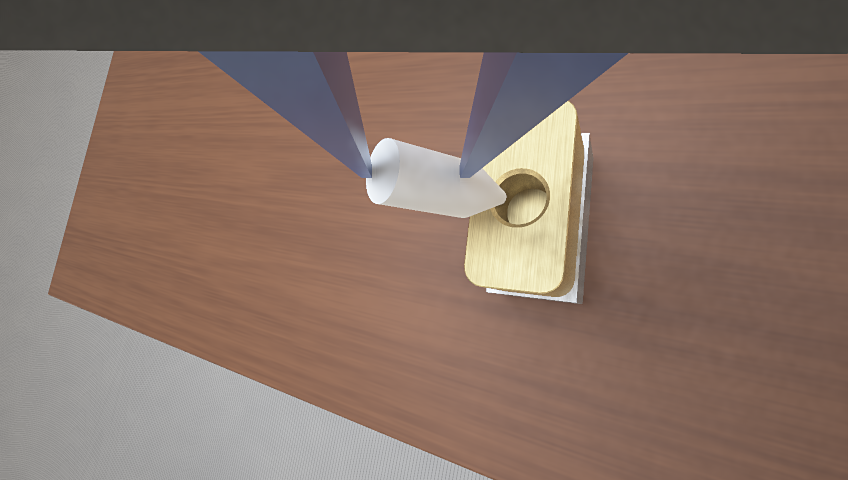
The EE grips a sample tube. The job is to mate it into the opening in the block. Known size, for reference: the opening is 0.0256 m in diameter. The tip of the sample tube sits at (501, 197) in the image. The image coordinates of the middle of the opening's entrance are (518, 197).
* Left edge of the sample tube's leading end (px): (496, 199)
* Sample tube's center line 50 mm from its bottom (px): (413, 178)
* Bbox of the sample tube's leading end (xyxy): [496, 191, 506, 204]
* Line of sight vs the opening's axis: 20°
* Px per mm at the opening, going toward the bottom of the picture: 2.0
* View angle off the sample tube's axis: 44°
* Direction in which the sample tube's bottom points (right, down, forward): [0.81, 0.09, 0.59]
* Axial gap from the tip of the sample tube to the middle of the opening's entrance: 9.3 mm
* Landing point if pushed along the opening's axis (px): (506, 202)
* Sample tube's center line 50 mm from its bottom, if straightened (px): (464, 161)

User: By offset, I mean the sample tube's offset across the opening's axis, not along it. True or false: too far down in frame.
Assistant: True

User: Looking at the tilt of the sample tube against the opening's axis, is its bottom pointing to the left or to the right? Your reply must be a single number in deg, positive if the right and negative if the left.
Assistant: 28

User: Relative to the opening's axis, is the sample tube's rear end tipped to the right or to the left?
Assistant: Left
